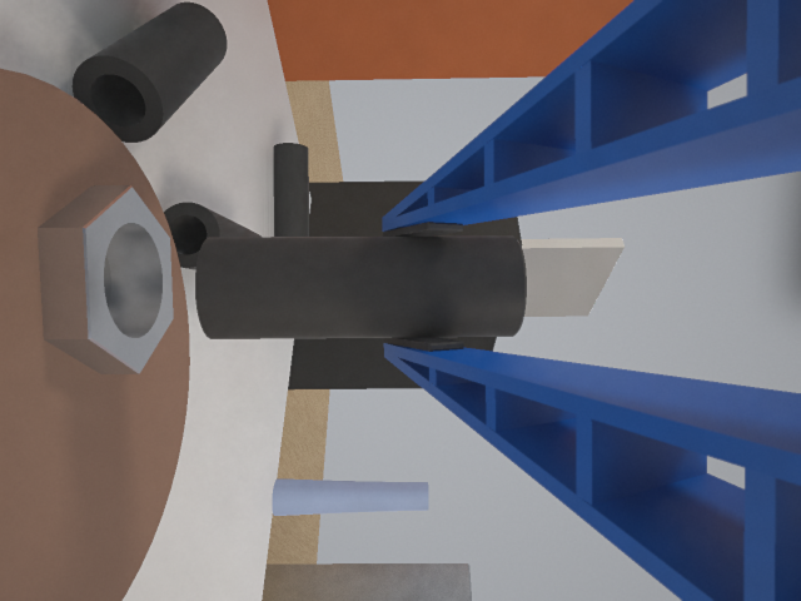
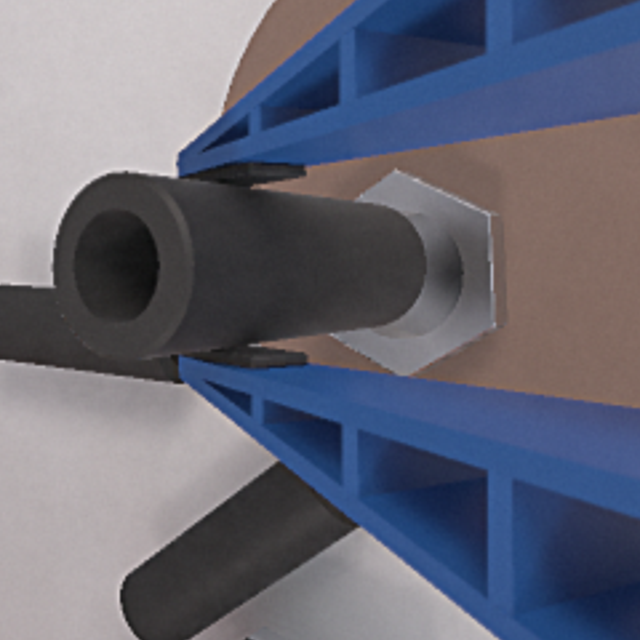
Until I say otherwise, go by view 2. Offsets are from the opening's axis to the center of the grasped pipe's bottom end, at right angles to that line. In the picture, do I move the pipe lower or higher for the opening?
Move it lower in the picture.
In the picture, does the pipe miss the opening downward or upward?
It misses upward in the picture.
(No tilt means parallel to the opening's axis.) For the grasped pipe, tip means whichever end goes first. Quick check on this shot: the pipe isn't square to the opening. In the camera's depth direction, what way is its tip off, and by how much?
Toward the camera, 2°
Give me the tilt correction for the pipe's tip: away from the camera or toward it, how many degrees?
Away from the camera, 2°
